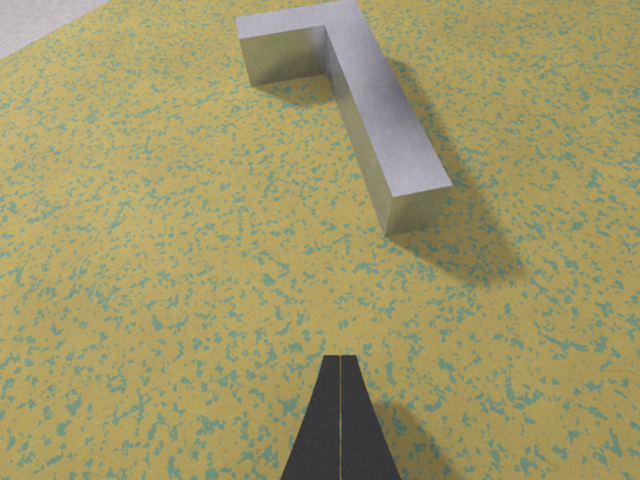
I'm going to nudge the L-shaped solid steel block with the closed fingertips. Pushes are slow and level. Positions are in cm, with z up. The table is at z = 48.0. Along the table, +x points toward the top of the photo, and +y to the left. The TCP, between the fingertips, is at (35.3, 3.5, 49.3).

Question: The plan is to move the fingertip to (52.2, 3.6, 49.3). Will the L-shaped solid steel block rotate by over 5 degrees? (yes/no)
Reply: no

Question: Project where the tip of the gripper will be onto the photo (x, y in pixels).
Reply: (330, 67)
